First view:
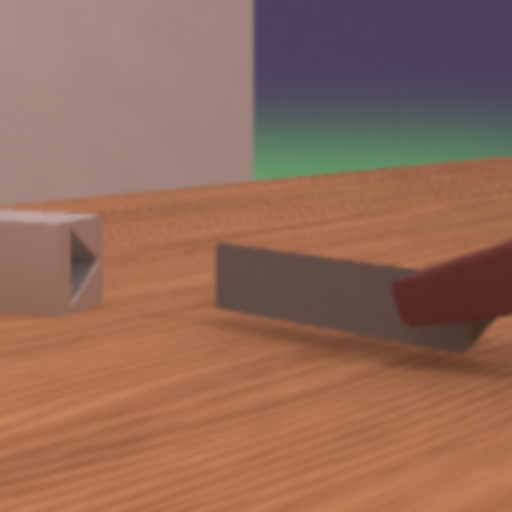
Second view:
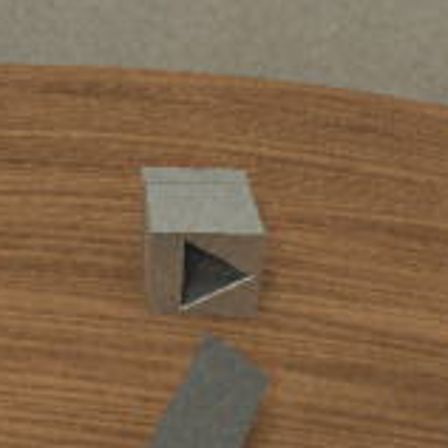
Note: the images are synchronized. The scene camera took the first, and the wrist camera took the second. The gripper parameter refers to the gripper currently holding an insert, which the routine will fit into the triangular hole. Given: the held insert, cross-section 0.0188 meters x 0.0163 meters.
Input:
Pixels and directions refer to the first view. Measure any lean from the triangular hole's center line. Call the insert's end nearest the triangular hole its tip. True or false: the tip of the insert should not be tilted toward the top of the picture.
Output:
True
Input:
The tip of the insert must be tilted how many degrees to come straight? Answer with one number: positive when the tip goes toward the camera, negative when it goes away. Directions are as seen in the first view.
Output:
+22°
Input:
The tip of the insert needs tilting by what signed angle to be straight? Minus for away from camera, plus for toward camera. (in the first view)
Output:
+22°
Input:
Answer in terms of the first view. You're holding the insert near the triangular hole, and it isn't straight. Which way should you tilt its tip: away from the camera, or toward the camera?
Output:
toward
